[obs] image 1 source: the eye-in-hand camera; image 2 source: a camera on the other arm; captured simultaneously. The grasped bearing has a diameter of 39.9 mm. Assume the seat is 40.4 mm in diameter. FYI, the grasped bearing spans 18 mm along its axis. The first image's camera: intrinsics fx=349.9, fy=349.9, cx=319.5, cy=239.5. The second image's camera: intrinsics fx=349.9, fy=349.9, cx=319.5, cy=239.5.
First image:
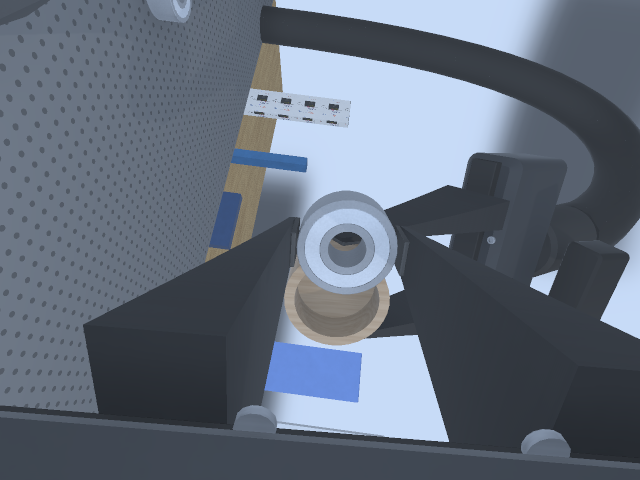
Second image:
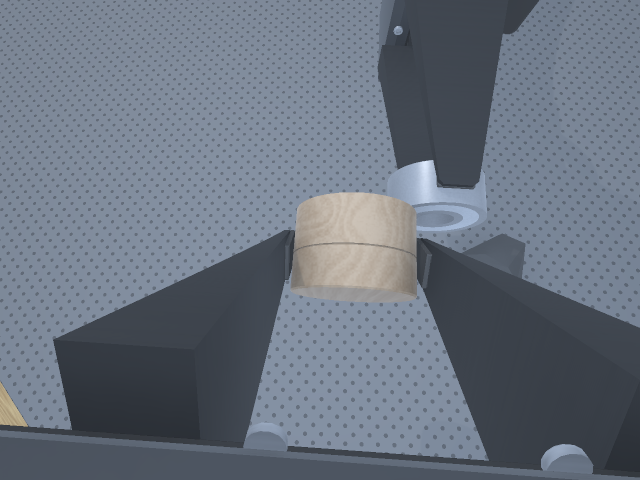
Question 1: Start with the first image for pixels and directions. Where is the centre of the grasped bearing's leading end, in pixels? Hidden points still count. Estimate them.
(345, 235)
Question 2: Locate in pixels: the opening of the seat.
(336, 301)
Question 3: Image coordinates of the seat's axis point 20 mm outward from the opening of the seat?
(337, 325)
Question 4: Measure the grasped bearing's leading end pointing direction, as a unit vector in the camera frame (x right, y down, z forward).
[0.03, -0.34, 0.94]
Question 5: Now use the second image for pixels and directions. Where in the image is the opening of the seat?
(355, 215)
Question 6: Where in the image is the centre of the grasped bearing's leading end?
(435, 219)
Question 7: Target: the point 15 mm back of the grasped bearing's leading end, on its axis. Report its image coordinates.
(434, 186)
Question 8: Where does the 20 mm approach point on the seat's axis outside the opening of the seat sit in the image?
(357, 172)
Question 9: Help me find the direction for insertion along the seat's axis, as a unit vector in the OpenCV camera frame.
[-0.06, 0.96, -0.26]
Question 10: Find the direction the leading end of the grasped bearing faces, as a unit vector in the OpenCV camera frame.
[-0.06, 0.96, -0.26]
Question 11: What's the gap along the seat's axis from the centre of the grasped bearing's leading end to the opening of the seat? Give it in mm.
0.1 mm
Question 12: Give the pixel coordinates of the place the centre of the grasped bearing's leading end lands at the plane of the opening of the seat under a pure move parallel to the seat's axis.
(435, 219)
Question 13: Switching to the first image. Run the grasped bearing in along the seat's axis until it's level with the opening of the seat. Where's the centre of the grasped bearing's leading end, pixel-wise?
(345, 235)
